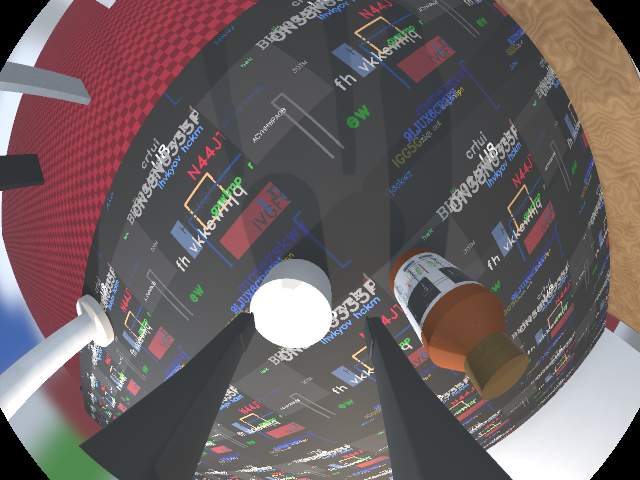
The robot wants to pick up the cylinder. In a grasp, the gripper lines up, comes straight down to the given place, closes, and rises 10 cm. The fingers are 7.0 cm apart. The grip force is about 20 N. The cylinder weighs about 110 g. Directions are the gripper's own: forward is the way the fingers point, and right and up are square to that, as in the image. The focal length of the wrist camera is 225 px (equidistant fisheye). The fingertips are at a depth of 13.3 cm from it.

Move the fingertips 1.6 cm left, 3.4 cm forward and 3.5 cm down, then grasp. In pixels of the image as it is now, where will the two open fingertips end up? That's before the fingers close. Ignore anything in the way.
(253, 331) and (335, 336)

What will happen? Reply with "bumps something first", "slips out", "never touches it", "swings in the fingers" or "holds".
slips out

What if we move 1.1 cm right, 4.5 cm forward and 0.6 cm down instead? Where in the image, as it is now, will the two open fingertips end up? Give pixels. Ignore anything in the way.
(283, 299) and (368, 300)

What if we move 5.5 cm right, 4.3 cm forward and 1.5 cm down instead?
(337, 311) and (417, 308)

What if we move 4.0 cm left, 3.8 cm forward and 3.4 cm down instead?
(229, 324) and (306, 331)

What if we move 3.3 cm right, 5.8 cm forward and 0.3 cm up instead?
(311, 283) and (391, 283)
